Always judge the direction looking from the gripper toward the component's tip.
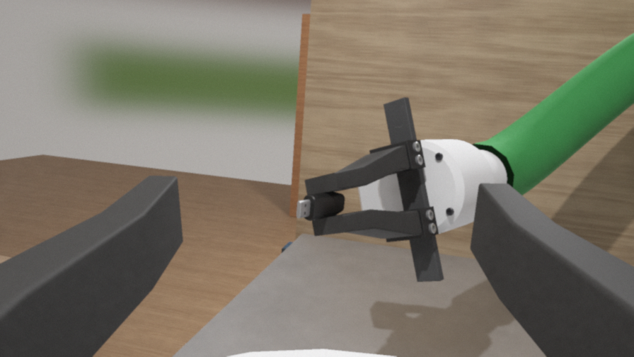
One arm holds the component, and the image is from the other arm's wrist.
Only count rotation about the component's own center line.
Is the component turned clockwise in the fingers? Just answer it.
No
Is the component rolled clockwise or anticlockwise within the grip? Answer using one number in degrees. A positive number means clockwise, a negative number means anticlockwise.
-20
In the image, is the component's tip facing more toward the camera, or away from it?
Toward
